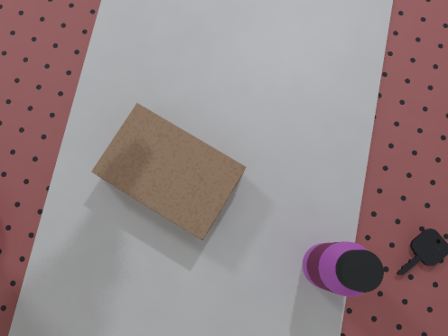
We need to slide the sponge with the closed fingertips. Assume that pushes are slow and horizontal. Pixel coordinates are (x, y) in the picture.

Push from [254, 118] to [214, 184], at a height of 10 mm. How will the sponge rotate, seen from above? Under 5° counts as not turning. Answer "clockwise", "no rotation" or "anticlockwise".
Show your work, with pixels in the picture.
In the picture, it goes mostly down.
The center of mass is at [170, 173].
The push's line passes right of the center of mass.
Pushing down, right of the center of mass, turns it clockwise.
Answer: clockwise
